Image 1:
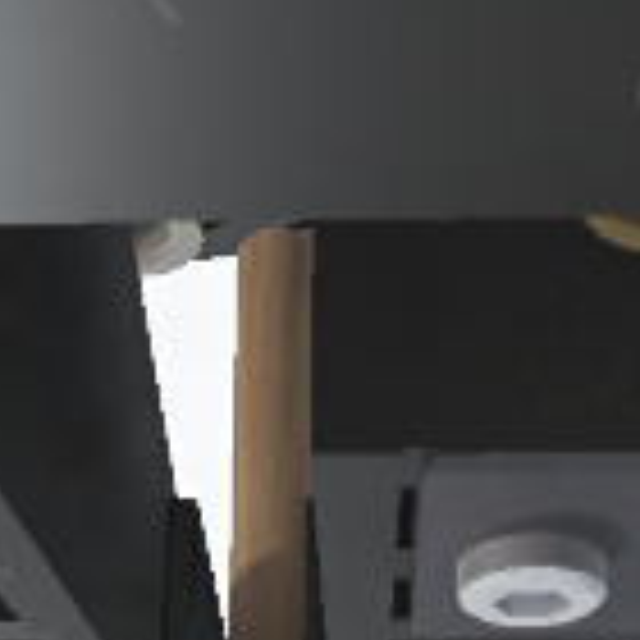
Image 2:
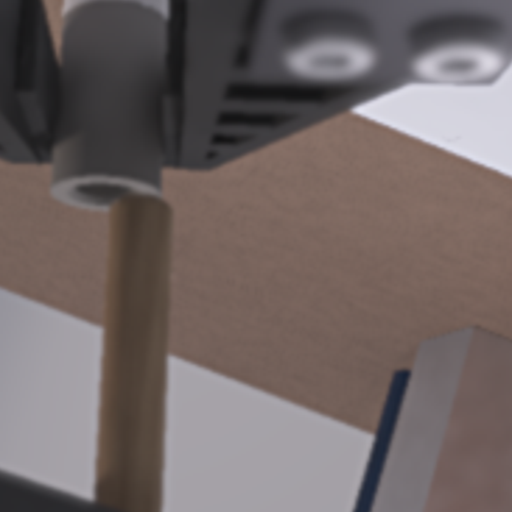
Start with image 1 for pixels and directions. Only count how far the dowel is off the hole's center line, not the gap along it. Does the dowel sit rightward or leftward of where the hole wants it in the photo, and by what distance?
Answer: Rightward, 14.0 mm
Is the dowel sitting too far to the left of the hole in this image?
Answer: No
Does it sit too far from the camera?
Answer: No.
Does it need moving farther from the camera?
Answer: Yes.
